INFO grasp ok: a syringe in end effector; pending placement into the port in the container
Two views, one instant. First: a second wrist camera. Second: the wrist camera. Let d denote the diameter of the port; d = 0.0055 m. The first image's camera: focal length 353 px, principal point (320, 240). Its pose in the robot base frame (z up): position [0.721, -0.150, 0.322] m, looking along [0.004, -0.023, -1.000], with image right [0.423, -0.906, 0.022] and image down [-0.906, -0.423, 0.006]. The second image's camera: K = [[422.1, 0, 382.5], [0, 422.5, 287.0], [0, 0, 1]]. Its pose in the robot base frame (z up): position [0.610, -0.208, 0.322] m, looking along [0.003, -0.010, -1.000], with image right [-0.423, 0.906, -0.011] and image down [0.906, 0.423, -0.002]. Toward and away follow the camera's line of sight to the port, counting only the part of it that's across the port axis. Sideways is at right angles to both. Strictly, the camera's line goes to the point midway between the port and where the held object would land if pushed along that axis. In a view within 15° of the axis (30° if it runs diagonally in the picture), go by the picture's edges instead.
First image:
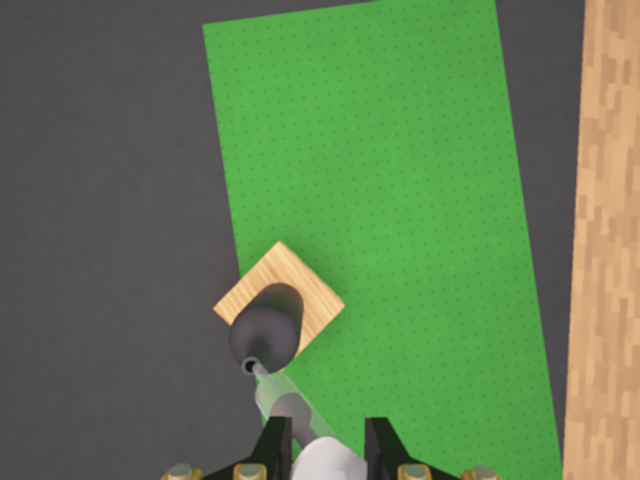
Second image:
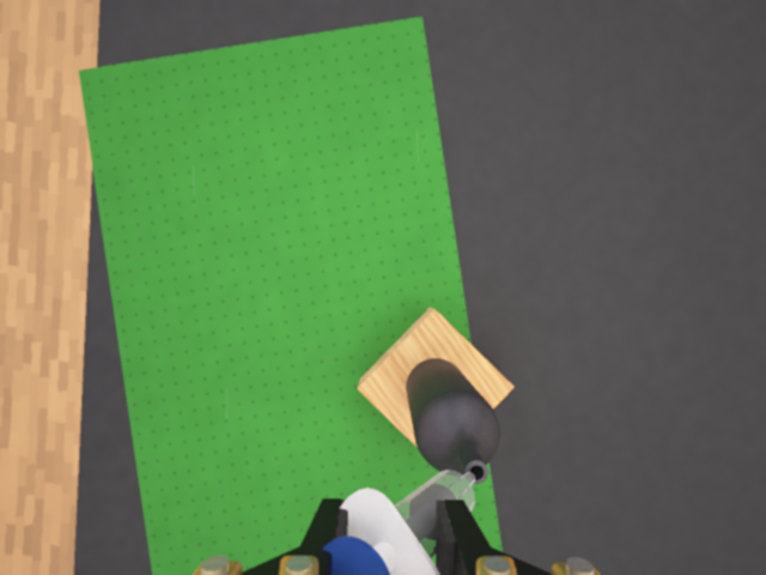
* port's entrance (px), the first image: (251, 366)
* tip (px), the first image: (257, 367)
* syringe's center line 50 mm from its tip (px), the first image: (308, 440)
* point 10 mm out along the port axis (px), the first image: (246, 375)
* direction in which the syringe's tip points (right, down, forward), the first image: [-0.47, -0.14, 0.87]
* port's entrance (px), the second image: (476, 472)
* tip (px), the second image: (469, 478)
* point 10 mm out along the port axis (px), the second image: (482, 485)
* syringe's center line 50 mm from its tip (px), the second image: (415, 528)
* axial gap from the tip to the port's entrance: 3.1 mm
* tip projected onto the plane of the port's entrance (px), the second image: (468, 474)
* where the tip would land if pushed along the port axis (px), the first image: (258, 365)
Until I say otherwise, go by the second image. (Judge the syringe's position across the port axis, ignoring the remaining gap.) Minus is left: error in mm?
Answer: -3.1 mm
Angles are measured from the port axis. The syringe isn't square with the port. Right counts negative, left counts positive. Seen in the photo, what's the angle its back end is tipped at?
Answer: 20.9°
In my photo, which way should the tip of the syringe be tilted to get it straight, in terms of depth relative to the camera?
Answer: Toward the camera
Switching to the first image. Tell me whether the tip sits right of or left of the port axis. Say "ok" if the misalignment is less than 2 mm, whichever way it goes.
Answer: right
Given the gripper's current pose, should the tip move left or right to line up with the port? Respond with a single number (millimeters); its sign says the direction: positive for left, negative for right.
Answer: 2.6
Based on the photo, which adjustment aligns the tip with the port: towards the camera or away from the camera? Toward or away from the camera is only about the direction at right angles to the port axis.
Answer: away
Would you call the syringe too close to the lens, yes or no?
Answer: Yes
